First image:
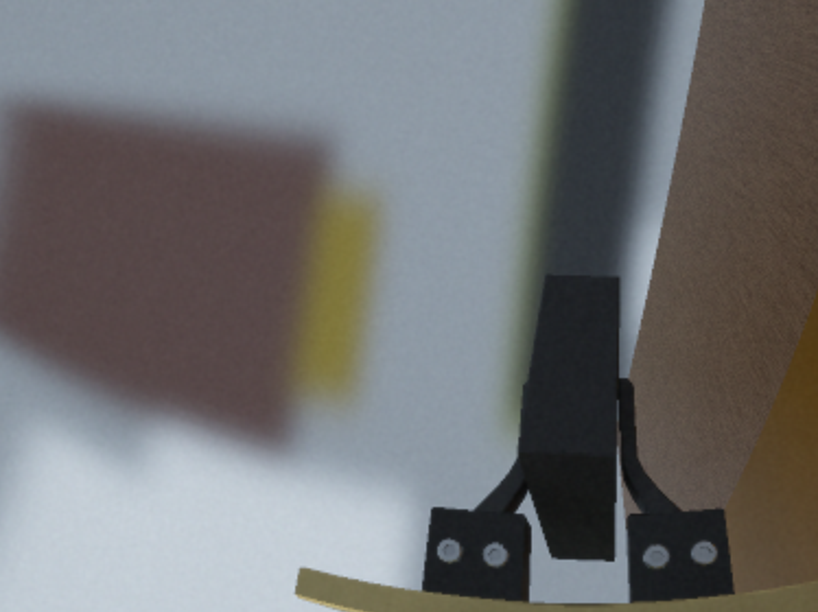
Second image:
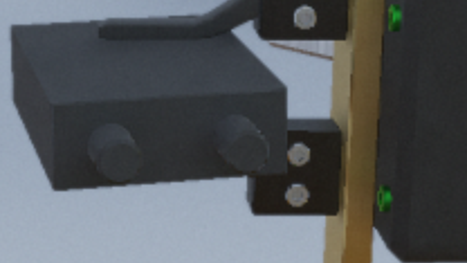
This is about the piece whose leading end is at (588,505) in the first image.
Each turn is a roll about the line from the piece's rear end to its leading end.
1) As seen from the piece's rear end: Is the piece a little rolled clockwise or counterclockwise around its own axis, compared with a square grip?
Clockwise

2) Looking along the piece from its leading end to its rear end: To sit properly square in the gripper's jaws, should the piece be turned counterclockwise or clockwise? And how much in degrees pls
3 deg clockwise

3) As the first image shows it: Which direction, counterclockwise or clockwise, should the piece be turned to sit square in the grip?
Counterclockwise

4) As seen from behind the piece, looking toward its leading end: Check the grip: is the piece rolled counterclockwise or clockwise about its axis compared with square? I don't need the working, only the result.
Clockwise
